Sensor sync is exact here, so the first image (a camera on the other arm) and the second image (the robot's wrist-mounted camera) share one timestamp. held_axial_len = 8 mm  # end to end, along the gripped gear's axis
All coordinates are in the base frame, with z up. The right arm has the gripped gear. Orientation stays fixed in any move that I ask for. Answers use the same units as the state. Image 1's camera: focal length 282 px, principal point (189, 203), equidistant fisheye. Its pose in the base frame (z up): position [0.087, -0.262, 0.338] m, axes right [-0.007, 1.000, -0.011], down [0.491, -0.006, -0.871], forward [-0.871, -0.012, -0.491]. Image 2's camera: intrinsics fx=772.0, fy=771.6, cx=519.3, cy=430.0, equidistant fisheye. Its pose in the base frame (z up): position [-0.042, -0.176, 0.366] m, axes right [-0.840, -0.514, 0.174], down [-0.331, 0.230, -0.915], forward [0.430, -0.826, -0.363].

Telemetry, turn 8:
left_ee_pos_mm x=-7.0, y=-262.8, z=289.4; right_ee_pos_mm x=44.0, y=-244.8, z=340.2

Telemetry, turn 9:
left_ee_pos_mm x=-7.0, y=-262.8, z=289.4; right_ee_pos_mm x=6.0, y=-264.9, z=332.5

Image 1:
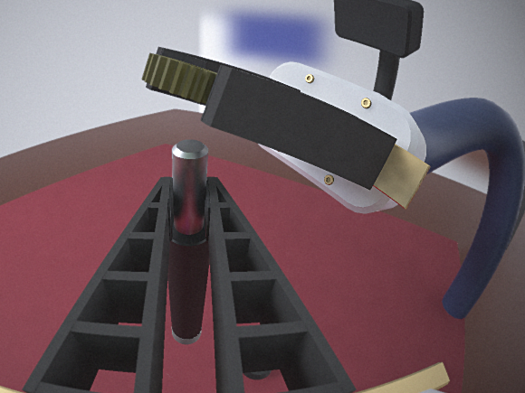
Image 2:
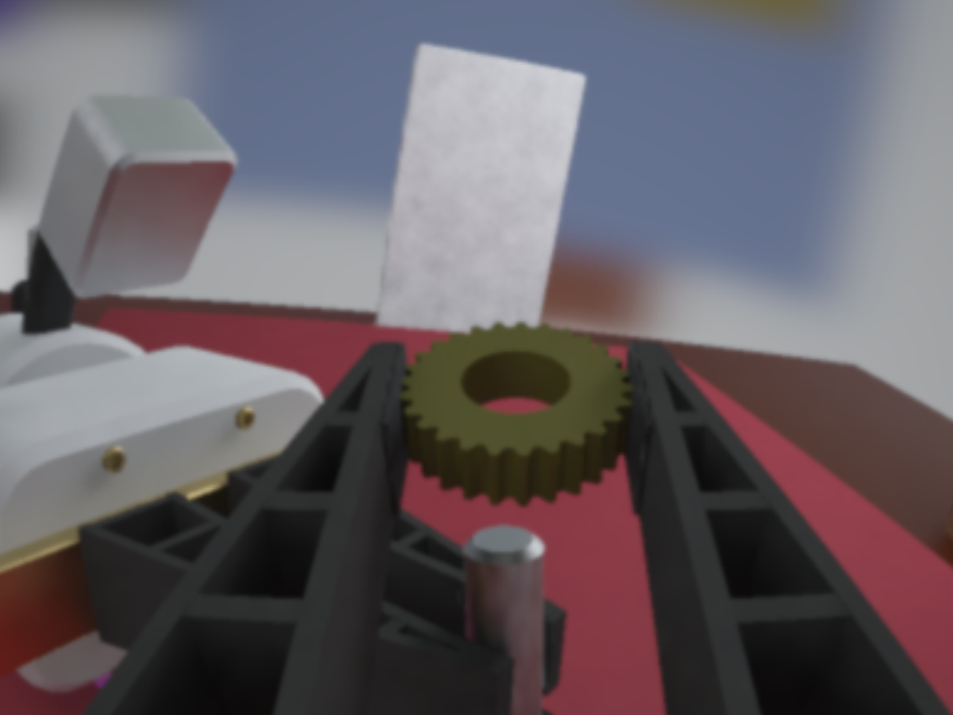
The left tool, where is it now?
x=-7.0, y=-262.8, z=289.4
